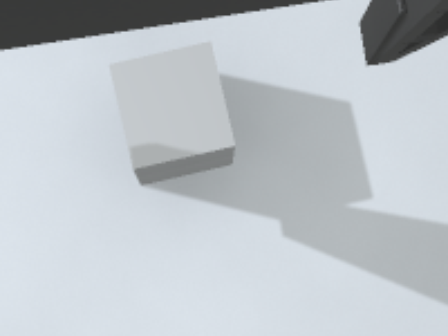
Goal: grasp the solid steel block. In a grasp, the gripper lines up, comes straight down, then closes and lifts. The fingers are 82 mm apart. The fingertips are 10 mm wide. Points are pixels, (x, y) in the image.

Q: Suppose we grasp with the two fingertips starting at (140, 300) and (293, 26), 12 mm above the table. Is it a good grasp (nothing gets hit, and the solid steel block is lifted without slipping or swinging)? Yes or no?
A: No
